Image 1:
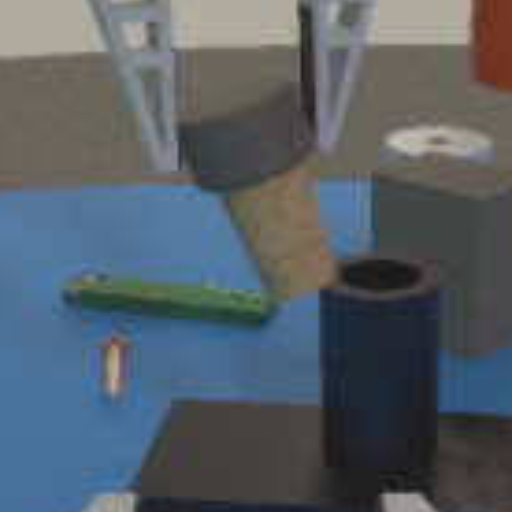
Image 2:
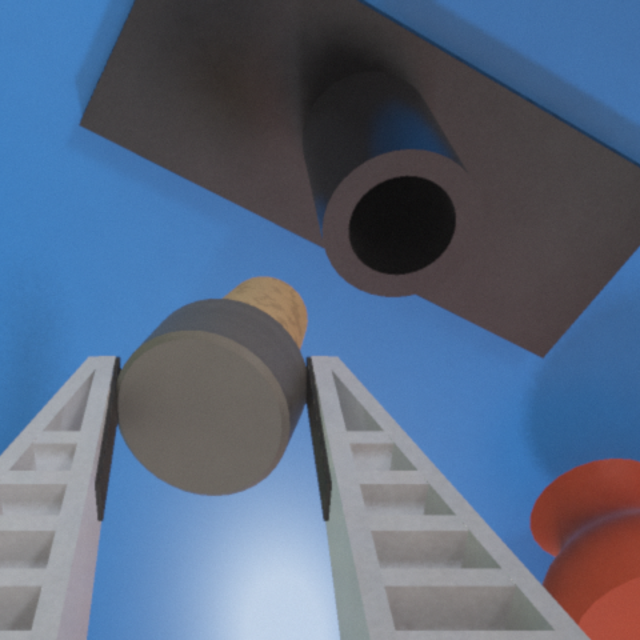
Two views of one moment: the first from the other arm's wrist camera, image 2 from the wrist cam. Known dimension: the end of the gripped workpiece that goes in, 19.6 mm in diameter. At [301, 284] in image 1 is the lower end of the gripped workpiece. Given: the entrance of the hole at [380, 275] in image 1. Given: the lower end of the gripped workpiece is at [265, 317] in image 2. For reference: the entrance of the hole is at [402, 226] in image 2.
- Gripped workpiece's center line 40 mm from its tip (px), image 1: [238, 119]
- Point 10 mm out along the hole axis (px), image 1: [380, 236]
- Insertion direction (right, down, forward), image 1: [0.04, 0.83, 0.56]
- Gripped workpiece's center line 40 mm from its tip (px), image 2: [206, 405]
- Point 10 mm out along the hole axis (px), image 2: [411, 250]
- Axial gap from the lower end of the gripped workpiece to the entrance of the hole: 7 mm
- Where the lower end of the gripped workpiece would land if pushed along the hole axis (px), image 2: [264, 298]
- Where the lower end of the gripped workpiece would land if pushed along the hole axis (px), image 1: [302, 314]

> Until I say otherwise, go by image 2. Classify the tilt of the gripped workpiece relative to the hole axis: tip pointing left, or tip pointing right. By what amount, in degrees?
Right, 13°

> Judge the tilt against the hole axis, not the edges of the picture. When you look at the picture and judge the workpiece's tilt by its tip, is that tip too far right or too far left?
The tip is too far right.

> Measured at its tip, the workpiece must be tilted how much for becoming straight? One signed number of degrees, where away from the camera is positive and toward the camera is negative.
-13°

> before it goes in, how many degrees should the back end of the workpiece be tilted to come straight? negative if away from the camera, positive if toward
-13°

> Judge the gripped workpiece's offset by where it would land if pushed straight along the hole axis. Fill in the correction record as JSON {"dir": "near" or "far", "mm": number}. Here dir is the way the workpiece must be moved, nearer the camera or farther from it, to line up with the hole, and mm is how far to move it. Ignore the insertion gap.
{"dir": "near", "mm": 8}

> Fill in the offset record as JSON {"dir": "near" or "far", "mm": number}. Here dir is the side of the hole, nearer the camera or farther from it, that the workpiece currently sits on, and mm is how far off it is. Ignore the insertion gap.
{"dir": "far", "mm": 8}

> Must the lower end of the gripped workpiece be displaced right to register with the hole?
Yes

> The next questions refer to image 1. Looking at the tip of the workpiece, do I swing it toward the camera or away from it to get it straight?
Away

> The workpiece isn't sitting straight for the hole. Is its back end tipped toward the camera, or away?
Away
